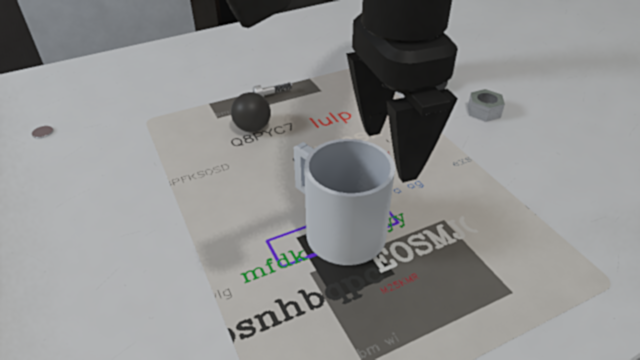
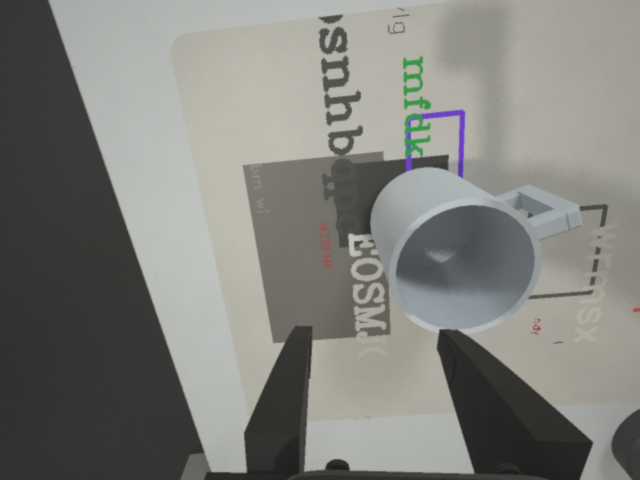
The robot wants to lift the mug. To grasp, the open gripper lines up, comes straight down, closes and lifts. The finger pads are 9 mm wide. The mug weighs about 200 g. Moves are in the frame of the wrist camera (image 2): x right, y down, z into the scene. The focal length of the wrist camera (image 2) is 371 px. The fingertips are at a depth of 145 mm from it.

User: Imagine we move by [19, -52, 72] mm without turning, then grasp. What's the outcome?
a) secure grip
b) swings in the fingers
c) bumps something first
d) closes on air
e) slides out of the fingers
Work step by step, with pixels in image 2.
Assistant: Open fingertips: [347, 216] and [430, 217]
Their height above the table: 44 mm
Way in: clear.
The fingers overlap it by 40 mm from their tips.
Width at the pads: 12 mm
Once gripped, the pads press on it about 5° from head-on.
Weight: about 200 g
Center of mass: [447, 234], 40 mm horizontally from the middle of where it's gripped
The pads can hold that.
Answer: a
